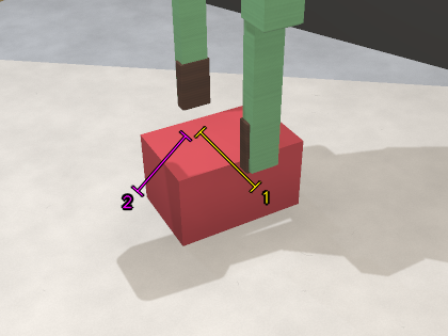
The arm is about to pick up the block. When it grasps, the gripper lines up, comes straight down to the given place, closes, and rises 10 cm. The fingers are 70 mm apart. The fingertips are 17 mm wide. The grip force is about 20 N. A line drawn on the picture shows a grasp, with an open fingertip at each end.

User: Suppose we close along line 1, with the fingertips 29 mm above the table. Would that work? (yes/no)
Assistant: yes
